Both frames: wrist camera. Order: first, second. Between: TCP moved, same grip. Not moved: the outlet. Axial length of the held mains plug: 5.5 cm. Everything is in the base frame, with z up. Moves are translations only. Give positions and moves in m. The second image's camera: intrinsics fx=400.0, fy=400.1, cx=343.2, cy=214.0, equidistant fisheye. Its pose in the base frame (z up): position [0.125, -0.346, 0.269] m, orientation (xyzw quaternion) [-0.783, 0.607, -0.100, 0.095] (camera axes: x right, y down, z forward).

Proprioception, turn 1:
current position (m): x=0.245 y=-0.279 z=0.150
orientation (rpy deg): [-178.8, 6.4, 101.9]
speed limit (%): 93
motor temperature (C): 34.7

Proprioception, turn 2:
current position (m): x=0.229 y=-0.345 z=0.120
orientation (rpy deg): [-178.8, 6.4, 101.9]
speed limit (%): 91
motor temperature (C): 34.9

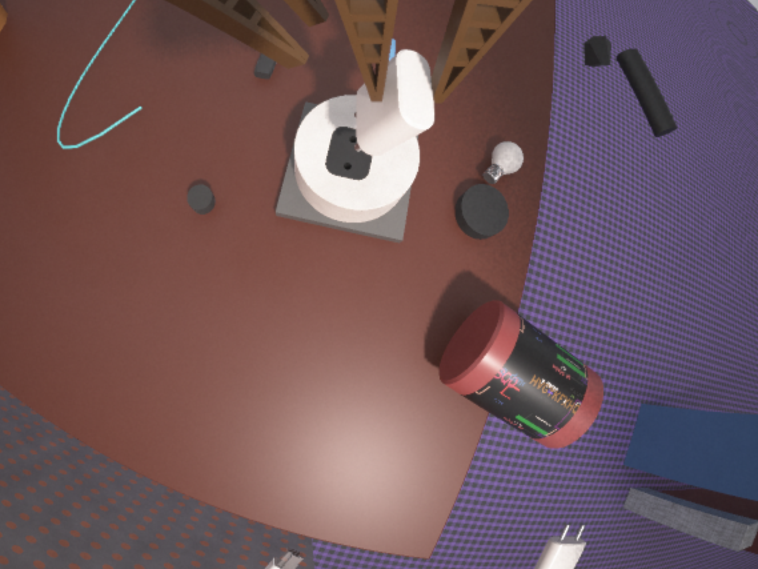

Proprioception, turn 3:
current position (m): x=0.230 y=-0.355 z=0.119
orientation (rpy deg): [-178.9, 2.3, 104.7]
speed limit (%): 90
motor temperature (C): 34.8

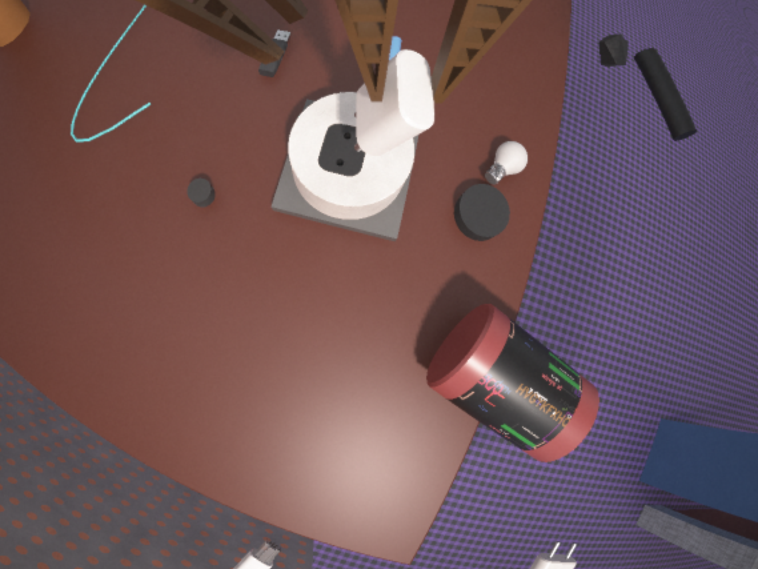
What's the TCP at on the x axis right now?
0.230 m
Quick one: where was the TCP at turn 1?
x=0.245 y=-0.279 z=0.150
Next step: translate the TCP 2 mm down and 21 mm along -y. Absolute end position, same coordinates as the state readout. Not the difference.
x=0.230 y=-0.376 z=0.117
